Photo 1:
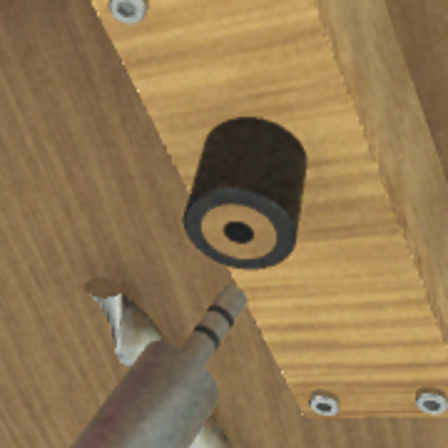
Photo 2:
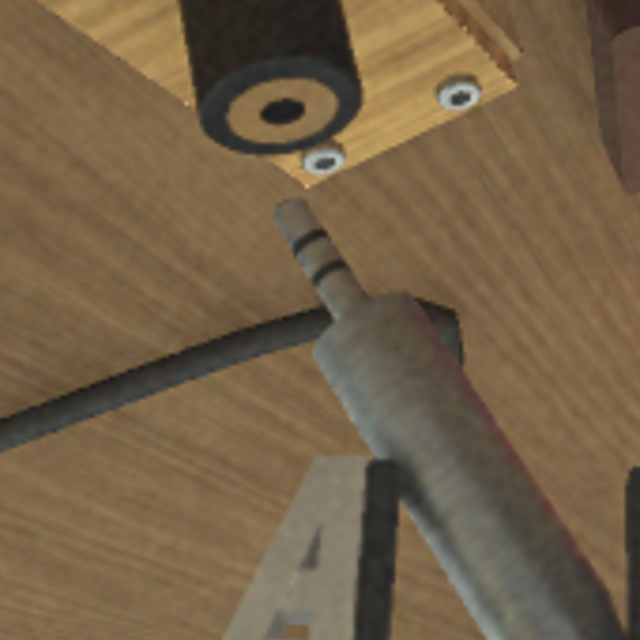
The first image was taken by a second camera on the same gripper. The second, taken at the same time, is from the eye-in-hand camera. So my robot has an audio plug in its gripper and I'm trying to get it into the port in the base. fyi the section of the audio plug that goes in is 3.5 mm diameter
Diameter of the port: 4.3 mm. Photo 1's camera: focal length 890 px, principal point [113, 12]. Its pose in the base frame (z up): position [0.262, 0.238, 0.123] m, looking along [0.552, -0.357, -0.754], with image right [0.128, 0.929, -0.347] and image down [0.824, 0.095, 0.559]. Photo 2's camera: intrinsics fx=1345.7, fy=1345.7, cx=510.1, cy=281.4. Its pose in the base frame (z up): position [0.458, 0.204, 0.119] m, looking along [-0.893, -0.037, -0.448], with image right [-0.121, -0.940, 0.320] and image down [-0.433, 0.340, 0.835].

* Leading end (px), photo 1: [236, 293]
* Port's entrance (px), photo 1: [238, 232]
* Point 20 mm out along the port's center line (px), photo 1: [211, 358]
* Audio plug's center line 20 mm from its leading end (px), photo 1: [152, 416]
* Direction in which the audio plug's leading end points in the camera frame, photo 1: [0.56, -0.45, 0.69]
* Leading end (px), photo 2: [286, 206]
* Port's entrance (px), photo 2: [283, 111]
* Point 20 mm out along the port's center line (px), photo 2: [322, 300]
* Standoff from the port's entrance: 10 mm
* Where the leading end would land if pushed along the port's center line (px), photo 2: [268, 114]
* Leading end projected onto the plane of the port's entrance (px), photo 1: [248, 234]

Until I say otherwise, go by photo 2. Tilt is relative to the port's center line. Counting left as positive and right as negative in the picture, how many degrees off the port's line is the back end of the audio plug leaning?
-18.4°

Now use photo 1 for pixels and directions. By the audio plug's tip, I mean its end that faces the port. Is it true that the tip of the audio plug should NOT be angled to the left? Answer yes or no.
no

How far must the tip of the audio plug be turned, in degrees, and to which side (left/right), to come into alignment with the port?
18.4 degrees, left
